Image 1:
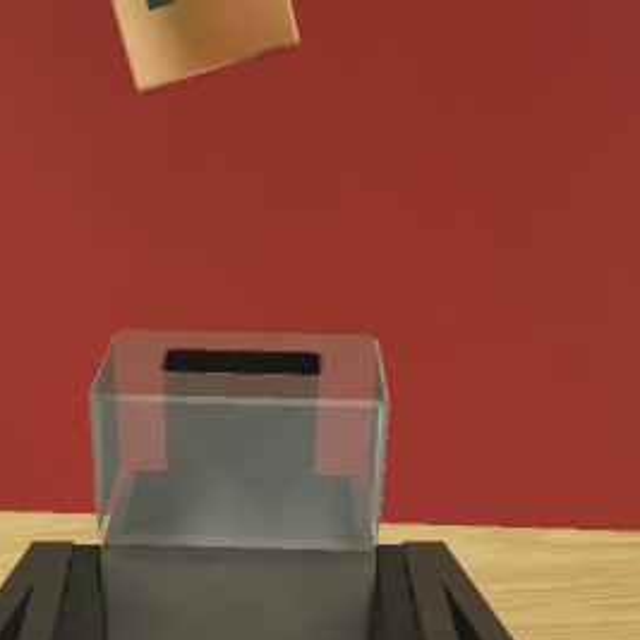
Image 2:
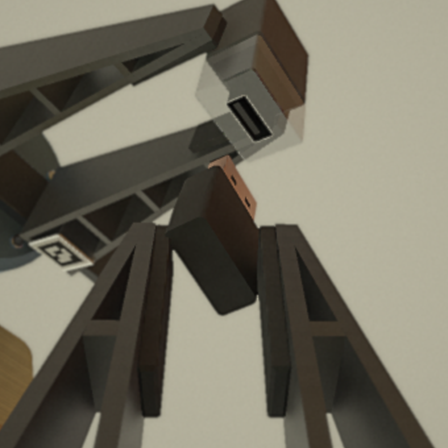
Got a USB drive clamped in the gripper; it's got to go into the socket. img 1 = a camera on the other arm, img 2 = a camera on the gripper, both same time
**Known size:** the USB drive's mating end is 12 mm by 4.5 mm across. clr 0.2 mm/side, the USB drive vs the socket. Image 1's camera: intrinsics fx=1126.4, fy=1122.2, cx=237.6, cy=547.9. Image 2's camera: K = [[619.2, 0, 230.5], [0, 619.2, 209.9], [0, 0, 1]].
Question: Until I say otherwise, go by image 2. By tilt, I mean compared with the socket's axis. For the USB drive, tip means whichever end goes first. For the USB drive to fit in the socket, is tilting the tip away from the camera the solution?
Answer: No

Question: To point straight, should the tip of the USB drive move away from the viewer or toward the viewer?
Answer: toward

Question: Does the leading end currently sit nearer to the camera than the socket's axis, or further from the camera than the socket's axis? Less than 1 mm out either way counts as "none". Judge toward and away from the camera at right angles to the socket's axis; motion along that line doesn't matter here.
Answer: nearer

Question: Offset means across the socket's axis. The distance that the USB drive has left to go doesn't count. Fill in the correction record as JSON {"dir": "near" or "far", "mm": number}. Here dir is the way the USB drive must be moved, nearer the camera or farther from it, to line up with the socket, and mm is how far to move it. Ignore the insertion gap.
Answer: {"dir": "far", "mm": 1.3}

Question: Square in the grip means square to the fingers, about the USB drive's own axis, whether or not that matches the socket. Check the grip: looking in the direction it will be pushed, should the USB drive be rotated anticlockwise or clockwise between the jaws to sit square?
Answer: It should be rotated clockwise between the jaws.

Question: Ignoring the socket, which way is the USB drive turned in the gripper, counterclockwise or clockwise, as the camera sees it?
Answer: It's turned counterclockwise in the gripper.

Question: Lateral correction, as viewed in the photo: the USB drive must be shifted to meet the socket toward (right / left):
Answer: Right

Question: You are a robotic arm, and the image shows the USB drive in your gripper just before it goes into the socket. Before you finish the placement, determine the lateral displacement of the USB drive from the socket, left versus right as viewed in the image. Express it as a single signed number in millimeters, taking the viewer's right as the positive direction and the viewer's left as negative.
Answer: -1.1 mm

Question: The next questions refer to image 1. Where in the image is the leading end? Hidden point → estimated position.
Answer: (220, 70)

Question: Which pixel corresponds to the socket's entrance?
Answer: (242, 362)

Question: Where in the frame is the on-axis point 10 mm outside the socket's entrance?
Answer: (243, 240)

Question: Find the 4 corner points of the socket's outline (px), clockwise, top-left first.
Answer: (168, 350), (318, 353), (318, 375), (162, 371)

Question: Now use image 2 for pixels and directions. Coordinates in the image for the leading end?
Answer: (233, 183)

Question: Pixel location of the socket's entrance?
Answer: (249, 119)

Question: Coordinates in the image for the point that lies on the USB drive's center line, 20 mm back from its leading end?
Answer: (220, 232)

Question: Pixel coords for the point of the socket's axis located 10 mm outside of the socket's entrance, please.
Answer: (244, 149)

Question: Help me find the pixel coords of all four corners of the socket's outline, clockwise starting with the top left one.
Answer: (225, 103), (244, 95), (273, 135), (254, 142)

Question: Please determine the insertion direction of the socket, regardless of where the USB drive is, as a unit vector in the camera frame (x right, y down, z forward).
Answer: [0.13, -0.73, 0.67]

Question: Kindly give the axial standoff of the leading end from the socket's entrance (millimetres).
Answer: 22.2

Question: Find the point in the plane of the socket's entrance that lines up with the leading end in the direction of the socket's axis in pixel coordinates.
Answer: (245, 114)

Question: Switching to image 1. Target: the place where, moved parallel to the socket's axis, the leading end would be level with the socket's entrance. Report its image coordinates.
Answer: (221, 362)
